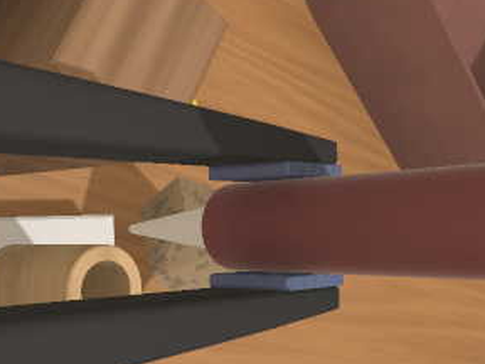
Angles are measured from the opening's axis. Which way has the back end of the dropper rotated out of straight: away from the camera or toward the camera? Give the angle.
Toward the camera, 6°
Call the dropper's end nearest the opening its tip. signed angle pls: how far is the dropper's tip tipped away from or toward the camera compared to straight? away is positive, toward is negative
+6°
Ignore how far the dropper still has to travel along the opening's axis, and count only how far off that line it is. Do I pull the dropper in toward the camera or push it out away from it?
Push it out away from the camera, 2.3 mm.
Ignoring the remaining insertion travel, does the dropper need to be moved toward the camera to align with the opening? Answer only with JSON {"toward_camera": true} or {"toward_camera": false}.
{"toward_camera": false}
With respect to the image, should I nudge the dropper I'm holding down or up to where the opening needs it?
down
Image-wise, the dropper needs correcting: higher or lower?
Lower
